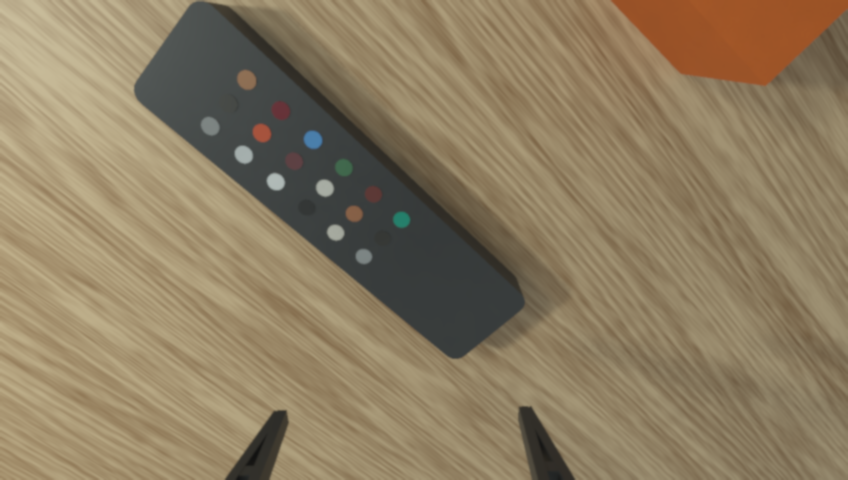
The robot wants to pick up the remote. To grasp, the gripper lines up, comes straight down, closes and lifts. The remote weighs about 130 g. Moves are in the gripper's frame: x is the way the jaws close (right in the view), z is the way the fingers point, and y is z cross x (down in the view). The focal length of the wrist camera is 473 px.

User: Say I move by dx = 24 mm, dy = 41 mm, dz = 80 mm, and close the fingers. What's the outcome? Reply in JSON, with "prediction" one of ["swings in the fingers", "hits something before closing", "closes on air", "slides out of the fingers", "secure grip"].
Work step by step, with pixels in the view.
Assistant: Open fingertips: (387, 362) and (533, 360)
Their height above the table: 9 mm
Way in: clear.
Between the pads: nothing. They close 7 mm to the side of it.
Answer: {"prediction": "closes on air"}
